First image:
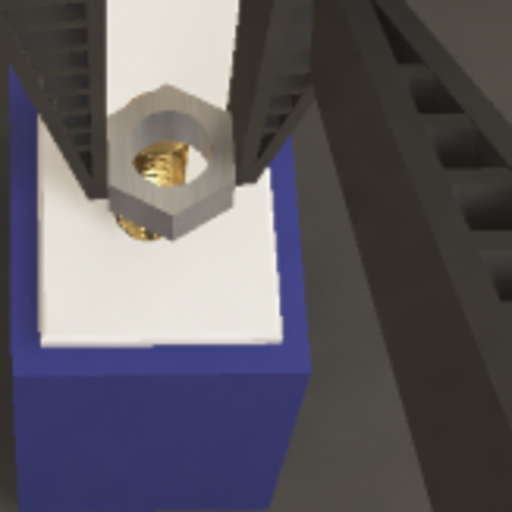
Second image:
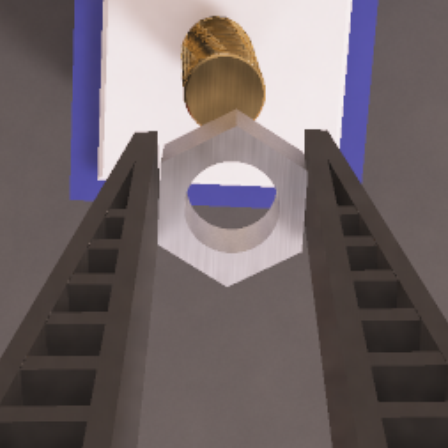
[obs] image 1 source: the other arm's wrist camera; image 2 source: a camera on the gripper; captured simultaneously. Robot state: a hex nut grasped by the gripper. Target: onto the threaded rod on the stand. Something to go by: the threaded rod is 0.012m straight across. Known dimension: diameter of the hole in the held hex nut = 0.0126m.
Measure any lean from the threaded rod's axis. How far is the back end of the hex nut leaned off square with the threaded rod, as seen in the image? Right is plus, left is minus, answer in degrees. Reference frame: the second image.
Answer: -2°
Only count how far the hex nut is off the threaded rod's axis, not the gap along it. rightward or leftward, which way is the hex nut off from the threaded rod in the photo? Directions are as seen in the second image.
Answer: rightward
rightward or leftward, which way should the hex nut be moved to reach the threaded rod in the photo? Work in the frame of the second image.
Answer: leftward
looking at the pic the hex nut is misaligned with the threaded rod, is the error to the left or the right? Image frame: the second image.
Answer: to the right
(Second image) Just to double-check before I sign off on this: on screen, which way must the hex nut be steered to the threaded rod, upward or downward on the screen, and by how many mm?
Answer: Upward, 12 mm
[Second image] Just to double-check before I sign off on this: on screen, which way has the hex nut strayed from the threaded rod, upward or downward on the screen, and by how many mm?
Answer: Downward, 12 mm
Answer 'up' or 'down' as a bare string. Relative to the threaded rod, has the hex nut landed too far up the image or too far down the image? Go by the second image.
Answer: down
